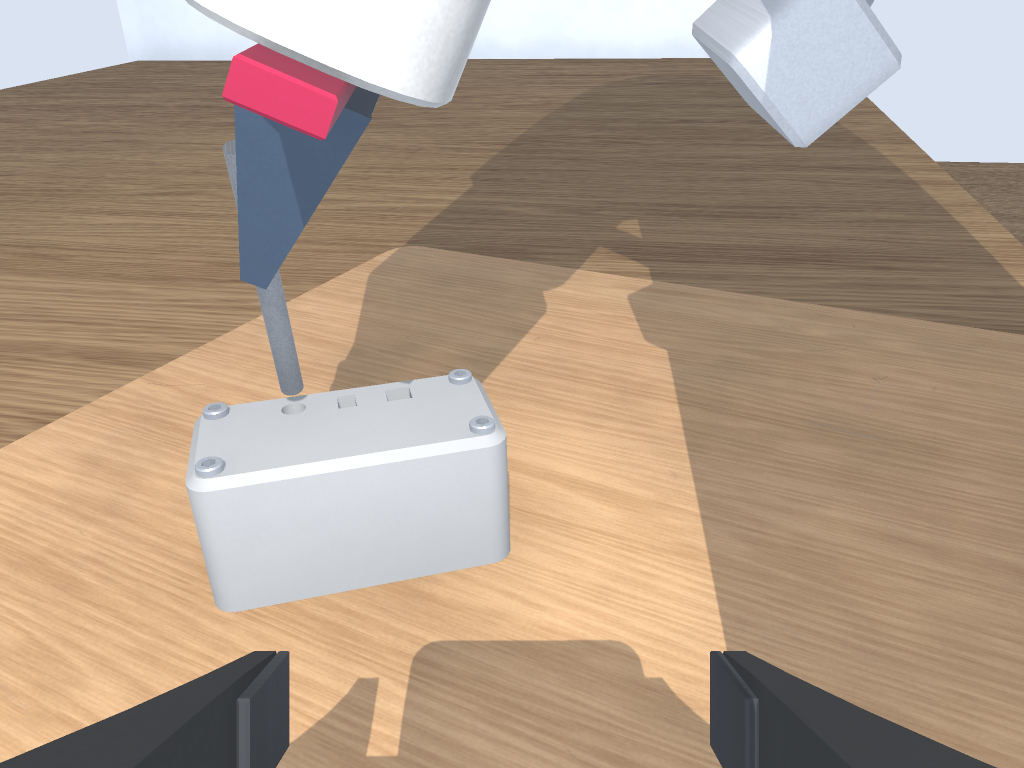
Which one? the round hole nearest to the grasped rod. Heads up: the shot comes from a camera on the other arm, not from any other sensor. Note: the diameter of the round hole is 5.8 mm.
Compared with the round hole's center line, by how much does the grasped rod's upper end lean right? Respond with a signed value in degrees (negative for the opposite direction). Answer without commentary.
-2.3

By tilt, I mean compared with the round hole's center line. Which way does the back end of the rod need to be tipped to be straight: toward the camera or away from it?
The back end needs to be tipped away from the camera.

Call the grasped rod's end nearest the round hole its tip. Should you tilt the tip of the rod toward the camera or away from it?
toward

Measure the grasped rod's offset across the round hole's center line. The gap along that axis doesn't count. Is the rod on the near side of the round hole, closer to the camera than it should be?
No

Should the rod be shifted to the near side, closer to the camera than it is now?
Yes

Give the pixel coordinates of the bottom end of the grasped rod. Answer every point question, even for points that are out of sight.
[292, 387]

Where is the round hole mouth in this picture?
[293, 408]

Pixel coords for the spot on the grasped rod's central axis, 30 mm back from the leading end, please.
[270, 292]

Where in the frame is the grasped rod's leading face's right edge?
[303, 385]

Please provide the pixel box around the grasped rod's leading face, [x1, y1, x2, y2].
[280, 379, 303, 395]

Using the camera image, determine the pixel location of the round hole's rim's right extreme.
[305, 406]

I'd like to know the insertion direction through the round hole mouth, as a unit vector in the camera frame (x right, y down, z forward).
[0.03, 0.89, 0.46]

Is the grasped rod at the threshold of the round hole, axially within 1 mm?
No

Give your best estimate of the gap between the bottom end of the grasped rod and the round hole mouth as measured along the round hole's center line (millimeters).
4 mm

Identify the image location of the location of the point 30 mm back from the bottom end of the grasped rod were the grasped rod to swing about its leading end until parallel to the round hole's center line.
[272, 270]

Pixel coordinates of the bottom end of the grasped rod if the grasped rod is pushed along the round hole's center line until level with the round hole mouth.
[294, 403]

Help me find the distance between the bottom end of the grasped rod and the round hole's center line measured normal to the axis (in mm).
3 mm
